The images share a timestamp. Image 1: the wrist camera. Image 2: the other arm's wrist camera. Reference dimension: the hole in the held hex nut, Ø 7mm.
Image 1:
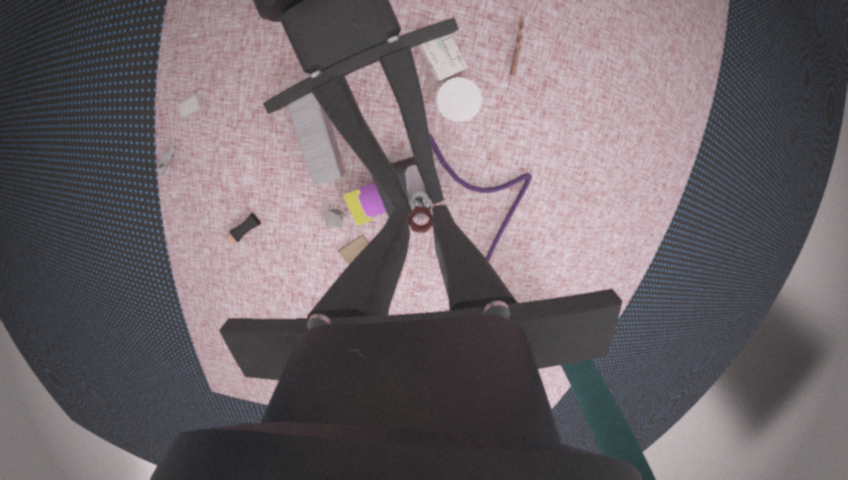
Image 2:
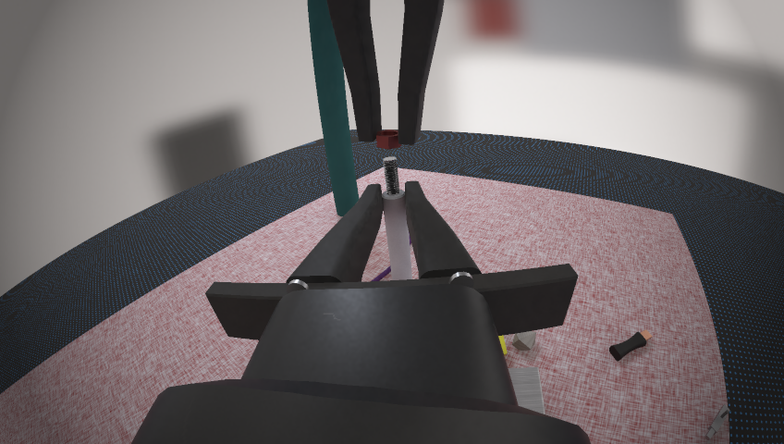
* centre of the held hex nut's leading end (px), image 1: (421, 217)
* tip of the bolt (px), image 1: (422, 213)
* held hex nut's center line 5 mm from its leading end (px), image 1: (420, 221)
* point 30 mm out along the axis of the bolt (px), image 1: (428, 245)
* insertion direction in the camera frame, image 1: [-0.08, -0.43, 0.90]
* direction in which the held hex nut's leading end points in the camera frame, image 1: [0.02, -0.39, 0.92]
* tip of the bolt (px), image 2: (389, 158)
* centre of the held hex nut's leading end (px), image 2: (389, 145)
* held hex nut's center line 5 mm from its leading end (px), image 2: (388, 133)
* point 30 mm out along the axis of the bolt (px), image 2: (381, 86)
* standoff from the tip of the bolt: 6.1 mm
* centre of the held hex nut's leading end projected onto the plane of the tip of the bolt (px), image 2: (390, 159)
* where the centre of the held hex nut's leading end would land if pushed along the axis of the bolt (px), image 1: (420, 211)
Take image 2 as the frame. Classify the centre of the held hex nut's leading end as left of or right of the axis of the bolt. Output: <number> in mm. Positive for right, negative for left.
0.4
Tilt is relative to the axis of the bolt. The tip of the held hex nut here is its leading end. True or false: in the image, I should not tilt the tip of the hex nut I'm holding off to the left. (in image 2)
True
